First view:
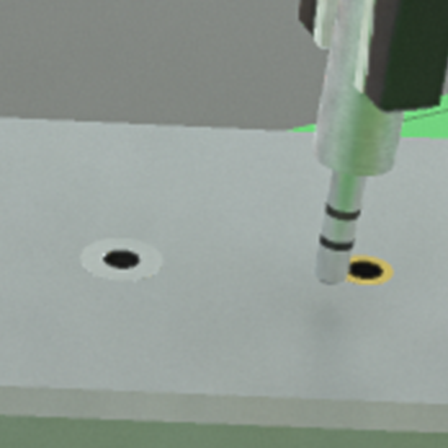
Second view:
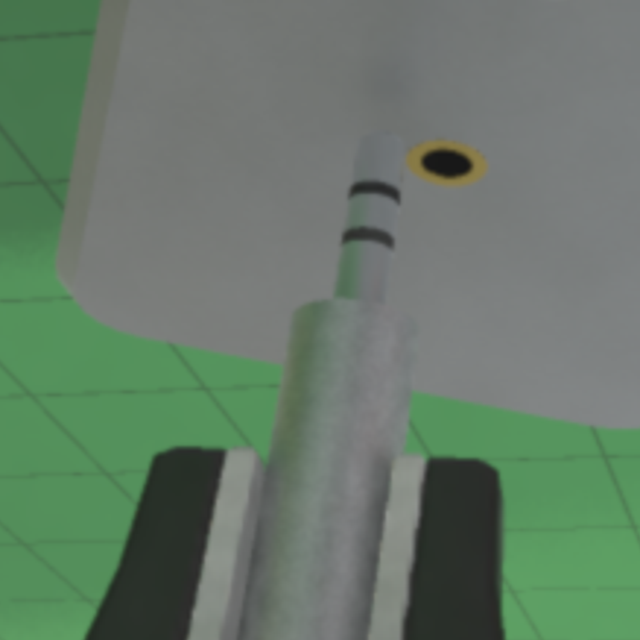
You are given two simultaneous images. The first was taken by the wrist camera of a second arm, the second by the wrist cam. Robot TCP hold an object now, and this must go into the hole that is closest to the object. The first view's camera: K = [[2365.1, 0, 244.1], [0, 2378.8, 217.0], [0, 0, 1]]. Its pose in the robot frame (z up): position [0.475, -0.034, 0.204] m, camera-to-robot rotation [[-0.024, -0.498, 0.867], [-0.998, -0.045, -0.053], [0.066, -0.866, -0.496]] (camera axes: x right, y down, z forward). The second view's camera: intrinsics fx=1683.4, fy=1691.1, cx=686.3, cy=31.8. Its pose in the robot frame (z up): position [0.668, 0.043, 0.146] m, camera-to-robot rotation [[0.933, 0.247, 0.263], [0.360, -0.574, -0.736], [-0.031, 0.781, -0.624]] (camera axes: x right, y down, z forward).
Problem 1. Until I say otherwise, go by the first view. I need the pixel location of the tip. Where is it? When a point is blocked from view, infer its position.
(329, 278)
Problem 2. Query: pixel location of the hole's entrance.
(364, 270)
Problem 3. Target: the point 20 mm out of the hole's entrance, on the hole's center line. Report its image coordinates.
(382, 99)
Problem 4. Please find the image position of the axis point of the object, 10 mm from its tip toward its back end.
(346, 192)
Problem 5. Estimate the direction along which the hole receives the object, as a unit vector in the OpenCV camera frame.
[-0.07, 0.87, 0.50]
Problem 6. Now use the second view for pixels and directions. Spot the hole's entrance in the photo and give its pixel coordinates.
(446, 163)
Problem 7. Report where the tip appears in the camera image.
(383, 139)
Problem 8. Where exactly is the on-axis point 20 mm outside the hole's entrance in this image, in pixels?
(410, 413)
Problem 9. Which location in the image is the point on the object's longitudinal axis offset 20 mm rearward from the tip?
(342, 413)
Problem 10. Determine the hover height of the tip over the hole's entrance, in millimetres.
2.1
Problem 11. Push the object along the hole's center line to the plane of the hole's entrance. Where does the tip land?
(387, 115)
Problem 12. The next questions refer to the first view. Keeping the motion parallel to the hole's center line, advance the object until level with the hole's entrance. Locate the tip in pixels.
(327, 296)
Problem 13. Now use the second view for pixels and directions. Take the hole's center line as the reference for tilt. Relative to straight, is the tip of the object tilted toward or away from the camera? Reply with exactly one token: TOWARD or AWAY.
TOWARD
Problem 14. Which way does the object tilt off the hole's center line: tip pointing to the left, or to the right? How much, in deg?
1° left
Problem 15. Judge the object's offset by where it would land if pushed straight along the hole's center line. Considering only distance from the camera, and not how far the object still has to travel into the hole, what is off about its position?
It is too close to the camera
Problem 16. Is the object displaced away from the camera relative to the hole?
No
